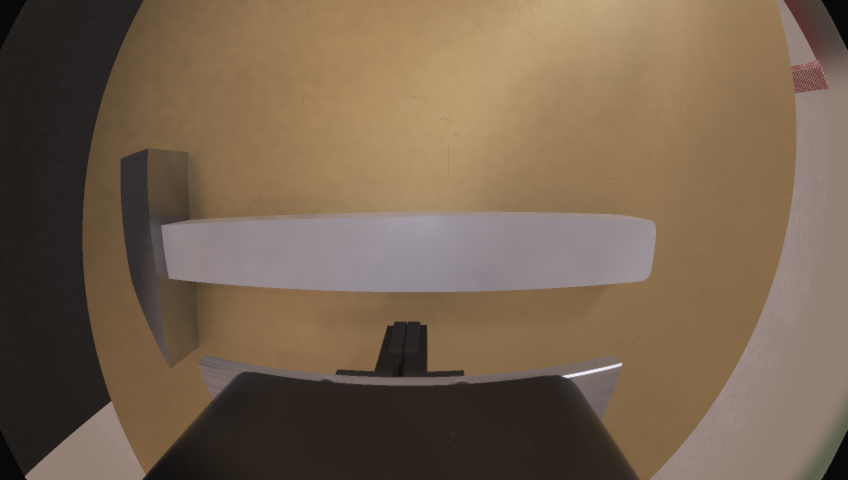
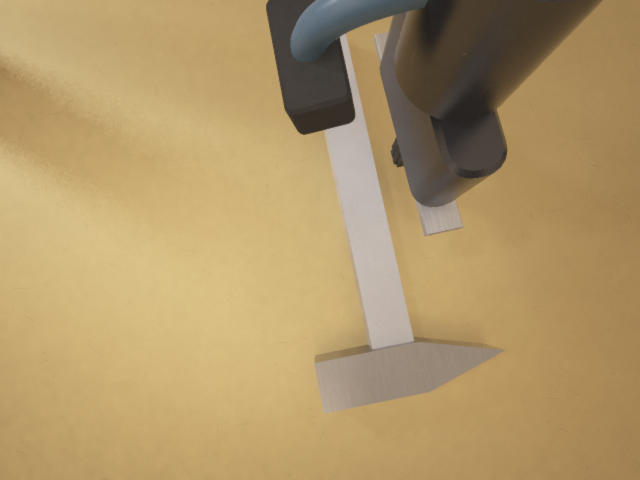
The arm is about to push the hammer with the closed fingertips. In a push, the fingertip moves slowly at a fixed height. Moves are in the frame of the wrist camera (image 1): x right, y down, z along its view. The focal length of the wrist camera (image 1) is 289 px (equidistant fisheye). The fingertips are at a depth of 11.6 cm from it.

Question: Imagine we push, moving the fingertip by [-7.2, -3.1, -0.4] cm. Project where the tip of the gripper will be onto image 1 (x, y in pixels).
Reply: [247, 258]

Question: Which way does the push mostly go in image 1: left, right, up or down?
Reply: left

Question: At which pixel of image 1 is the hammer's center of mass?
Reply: [173, 242]

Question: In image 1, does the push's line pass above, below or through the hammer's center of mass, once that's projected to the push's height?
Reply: Above it

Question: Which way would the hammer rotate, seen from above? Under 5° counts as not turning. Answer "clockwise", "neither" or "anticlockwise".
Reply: anticlockwise

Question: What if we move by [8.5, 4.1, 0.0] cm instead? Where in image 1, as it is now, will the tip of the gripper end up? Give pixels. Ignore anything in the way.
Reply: [579, 399]

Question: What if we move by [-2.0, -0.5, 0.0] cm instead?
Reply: [361, 322]

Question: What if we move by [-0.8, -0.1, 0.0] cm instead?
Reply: [389, 332]

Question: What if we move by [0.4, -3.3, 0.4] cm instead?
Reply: [418, 256]
